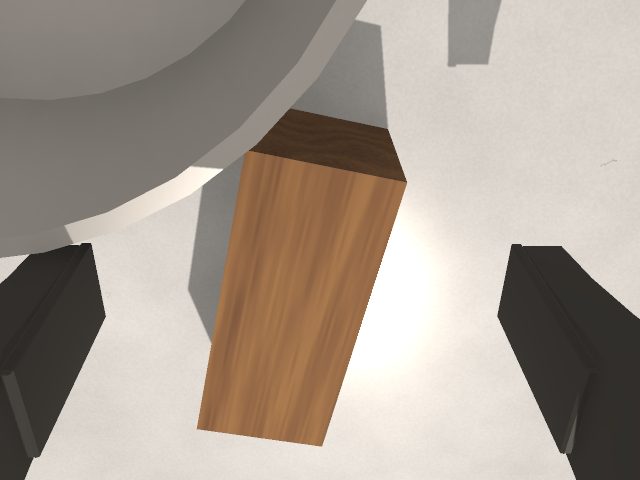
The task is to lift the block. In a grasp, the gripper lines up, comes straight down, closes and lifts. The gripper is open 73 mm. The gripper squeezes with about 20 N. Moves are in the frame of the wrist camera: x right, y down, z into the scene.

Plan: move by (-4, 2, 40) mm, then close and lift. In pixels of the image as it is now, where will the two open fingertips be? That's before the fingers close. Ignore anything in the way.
(143, 276) and (438, 277)

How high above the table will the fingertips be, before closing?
12 mm

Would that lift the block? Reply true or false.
true
